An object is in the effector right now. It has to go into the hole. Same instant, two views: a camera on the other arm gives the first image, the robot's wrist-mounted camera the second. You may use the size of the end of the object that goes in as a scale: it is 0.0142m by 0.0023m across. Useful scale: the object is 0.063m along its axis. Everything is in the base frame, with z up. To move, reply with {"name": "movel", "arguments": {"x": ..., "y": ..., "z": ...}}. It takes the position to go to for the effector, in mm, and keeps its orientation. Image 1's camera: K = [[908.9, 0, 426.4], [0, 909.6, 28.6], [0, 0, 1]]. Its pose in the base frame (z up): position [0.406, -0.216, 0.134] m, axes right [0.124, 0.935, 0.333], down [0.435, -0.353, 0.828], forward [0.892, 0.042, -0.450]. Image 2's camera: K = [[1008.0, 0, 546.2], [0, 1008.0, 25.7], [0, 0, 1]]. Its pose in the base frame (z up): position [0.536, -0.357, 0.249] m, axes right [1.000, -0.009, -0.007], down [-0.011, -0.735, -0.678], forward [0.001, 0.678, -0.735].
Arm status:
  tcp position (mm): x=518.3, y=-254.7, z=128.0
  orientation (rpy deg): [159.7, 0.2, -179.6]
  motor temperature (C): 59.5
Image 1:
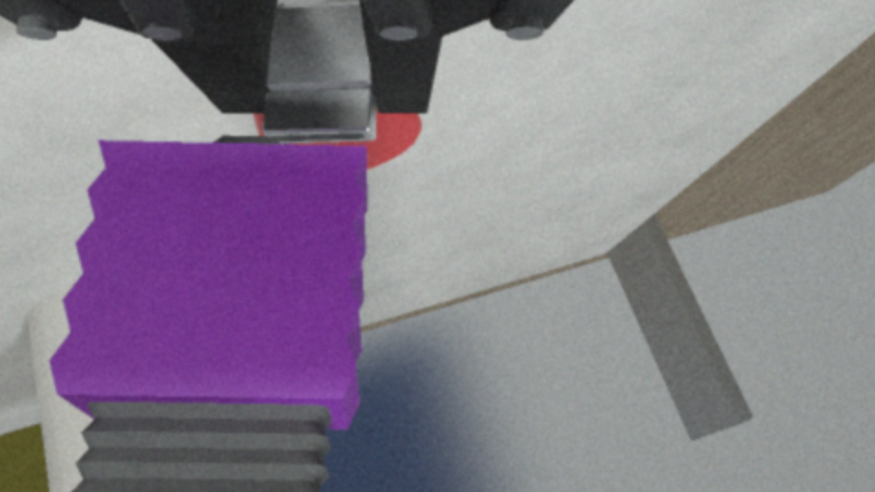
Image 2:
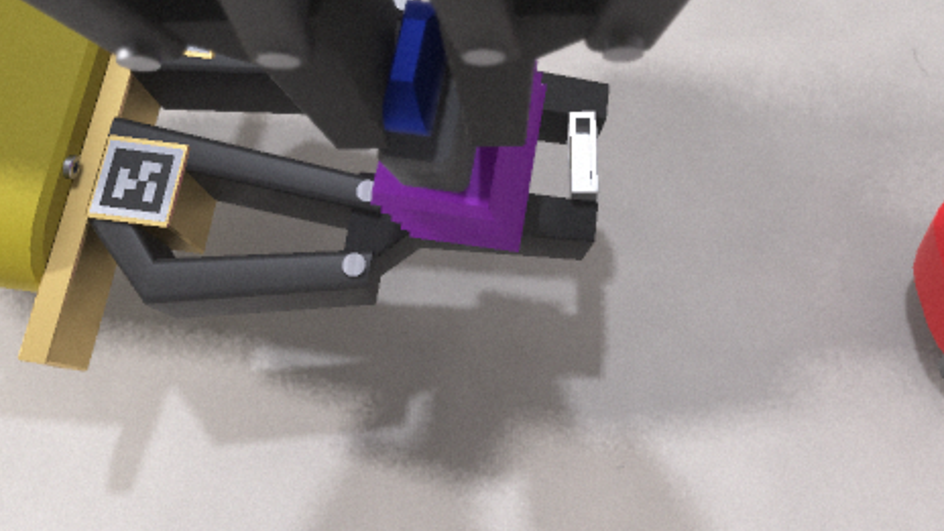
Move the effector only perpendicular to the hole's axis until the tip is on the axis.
{"name": "movel", "arguments": {"x": 538.6, "y": -250.1, "z": 129.7}}
